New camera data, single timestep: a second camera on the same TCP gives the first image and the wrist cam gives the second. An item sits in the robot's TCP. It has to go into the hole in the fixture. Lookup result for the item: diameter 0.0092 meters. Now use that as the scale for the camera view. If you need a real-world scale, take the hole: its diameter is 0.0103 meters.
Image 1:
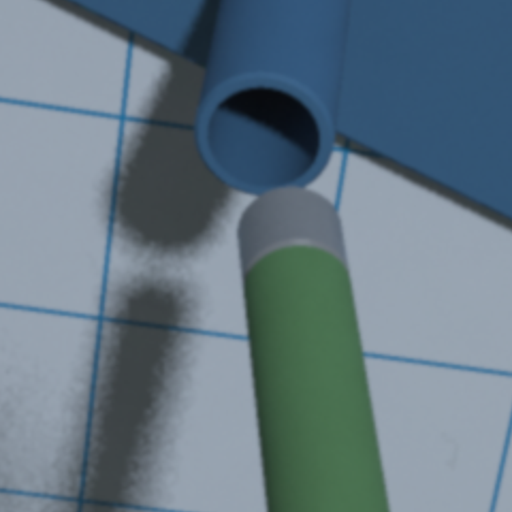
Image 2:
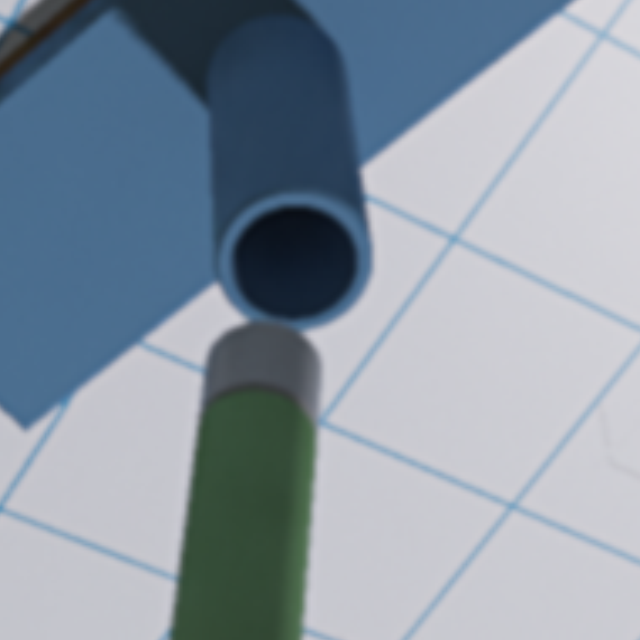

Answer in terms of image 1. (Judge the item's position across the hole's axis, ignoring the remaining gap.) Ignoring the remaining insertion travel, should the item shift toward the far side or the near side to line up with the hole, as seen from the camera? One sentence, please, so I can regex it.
It should shift toward the near side.

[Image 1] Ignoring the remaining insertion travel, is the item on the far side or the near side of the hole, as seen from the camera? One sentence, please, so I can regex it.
It is on the far side.

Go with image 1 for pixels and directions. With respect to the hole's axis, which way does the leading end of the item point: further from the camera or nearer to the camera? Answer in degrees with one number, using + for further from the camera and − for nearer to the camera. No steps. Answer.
-0.9

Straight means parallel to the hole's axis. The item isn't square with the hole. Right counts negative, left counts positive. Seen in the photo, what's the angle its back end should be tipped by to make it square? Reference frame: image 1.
8.8°

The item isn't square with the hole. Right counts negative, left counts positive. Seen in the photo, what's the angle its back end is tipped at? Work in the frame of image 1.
-8.8°
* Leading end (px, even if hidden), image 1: (288, 225)
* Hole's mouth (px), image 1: (263, 137)
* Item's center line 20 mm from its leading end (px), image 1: (307, 362)
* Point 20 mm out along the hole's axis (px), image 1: (244, 254)
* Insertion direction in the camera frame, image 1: [0.03, -0.63, 0.77]
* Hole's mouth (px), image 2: (294, 263)
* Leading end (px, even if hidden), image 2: (264, 362)
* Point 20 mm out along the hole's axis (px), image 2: (305, 385)
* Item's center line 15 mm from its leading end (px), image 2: (252, 483)
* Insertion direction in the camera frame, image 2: [-0.02, -0.61, 0.79]
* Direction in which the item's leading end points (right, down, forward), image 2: [0.07, -0.70, 0.71]
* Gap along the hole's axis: 12.3 mm
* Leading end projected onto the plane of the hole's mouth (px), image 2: (259, 289)
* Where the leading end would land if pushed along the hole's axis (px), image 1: (298, 155)
